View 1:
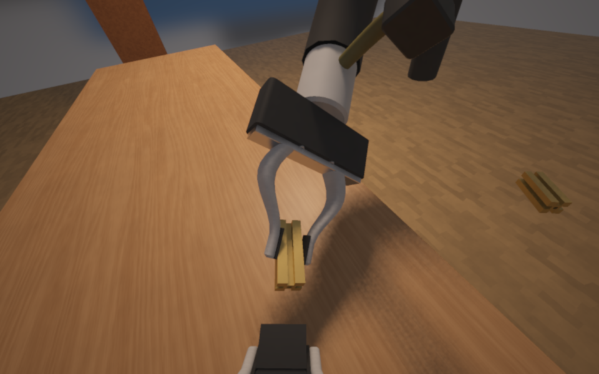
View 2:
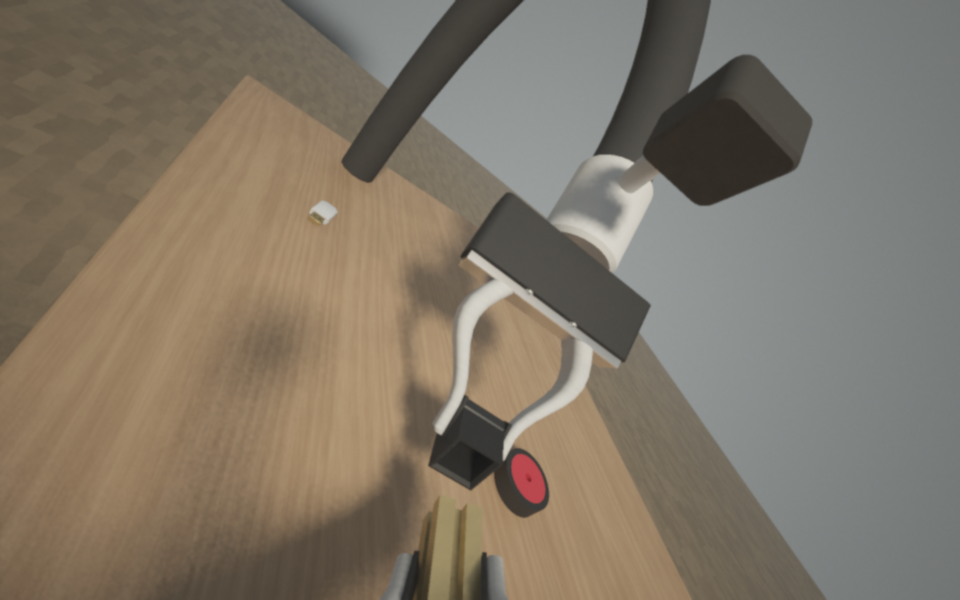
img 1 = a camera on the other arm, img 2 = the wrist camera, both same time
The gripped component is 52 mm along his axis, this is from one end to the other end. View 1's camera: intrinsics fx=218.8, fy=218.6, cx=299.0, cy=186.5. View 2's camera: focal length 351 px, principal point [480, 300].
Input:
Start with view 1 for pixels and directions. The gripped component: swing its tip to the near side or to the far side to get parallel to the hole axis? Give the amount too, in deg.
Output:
near side, 2 degrees
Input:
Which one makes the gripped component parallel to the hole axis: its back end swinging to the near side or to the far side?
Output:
far side
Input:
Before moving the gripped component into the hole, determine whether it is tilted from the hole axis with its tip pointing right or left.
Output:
right
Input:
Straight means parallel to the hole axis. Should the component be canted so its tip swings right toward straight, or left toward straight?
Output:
Left
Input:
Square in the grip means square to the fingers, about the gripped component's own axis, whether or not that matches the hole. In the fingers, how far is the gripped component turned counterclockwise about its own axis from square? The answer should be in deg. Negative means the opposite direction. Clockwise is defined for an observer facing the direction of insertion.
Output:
-25
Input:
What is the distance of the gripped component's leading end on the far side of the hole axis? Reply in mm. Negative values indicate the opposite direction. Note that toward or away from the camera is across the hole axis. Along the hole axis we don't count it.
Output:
0.6
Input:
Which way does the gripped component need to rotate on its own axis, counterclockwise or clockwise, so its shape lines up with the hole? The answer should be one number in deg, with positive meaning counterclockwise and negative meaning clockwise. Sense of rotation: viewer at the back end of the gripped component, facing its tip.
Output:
-11
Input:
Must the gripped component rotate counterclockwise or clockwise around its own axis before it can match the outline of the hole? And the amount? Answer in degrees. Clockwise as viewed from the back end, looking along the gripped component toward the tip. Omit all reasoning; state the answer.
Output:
clockwise, 11 degrees
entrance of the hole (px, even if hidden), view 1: [284, 328]
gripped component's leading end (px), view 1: [289, 287]
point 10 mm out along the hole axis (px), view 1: [285, 311]
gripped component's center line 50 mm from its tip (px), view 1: [287, 227]
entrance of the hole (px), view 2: [464, 465]
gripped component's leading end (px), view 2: [452, 514]
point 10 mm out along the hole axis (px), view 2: [462, 482]
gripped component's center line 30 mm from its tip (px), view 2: [445, 594]
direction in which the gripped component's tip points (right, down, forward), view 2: [0.01, -0.44, 0.90]
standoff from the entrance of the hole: 26.1 mm
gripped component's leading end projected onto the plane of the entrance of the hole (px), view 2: [460, 463]
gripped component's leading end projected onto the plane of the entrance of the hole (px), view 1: [287, 328]
